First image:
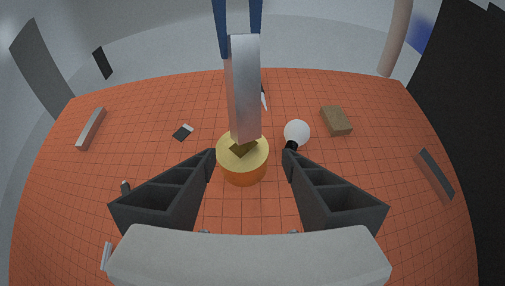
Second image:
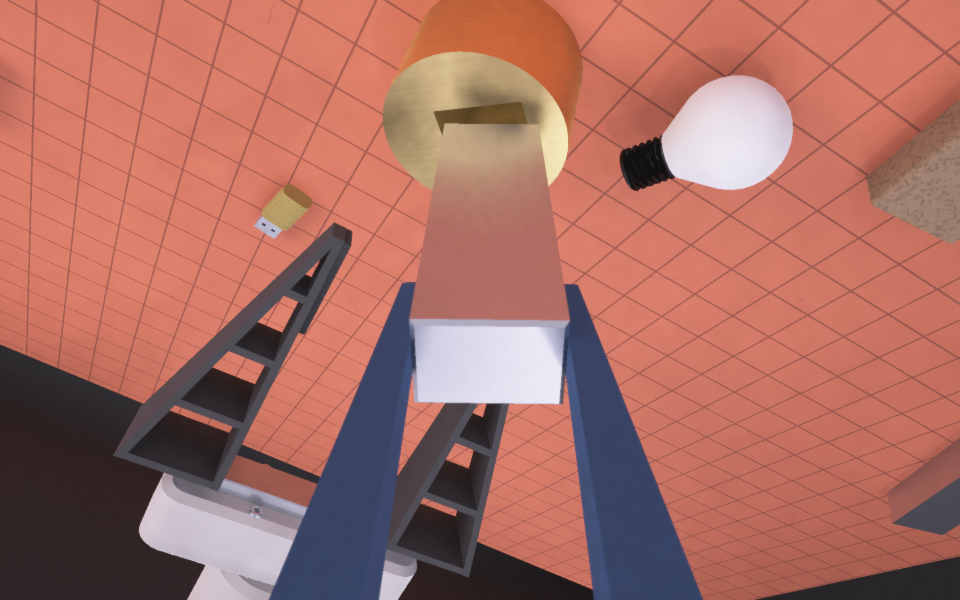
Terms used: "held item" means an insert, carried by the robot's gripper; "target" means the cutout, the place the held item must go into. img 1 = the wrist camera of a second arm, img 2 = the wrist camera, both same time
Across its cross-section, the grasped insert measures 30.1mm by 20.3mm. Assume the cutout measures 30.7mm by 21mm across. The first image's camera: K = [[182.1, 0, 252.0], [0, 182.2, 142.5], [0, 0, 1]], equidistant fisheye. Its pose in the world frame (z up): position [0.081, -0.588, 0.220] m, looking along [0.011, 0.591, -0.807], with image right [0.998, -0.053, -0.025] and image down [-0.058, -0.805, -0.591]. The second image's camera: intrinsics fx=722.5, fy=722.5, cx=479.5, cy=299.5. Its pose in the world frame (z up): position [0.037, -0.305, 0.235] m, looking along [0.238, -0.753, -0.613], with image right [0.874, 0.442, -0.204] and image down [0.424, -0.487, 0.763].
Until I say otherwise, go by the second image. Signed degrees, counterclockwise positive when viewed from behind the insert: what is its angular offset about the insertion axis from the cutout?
-13.5

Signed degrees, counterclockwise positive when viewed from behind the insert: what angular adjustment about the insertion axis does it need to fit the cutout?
+13.5

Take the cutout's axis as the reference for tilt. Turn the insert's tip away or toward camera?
toward

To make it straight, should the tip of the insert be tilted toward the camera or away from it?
The tip should be tilted 21.2° toward the camera.

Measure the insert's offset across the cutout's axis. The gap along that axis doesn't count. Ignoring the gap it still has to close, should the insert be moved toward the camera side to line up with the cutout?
No

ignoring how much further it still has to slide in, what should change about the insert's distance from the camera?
make it farther

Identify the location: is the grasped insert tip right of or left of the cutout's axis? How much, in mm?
4.2 mm right

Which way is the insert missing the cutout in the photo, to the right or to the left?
It's missing it to the right.

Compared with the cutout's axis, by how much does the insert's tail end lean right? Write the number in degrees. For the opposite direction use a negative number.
5.5

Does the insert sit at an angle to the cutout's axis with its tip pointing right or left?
Left

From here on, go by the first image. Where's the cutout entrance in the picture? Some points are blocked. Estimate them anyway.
[243, 145]

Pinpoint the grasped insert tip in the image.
[246, 138]

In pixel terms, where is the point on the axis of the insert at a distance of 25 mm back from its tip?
[244, 118]

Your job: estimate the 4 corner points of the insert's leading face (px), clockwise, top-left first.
[231, 138], [252, 131], [260, 138], [239, 145]

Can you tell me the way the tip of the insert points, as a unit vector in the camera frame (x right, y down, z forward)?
[0.03, 0.85, 0.53]

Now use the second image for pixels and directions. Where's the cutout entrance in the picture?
[484, 132]

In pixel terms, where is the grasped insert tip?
[491, 153]

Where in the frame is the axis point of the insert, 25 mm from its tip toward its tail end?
[490, 183]

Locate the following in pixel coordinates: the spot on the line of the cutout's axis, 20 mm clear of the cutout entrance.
[472, 171]

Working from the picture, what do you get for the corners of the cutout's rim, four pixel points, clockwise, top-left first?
[433, 111], [521, 101], [535, 153], [451, 160]

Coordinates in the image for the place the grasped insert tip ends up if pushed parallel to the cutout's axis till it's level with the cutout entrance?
[497, 133]

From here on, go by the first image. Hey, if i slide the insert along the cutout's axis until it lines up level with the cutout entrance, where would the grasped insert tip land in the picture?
[246, 143]

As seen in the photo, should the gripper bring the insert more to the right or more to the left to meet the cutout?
It should bring it more to the left.

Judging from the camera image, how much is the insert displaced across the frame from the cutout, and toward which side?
3.8 mm toward the right
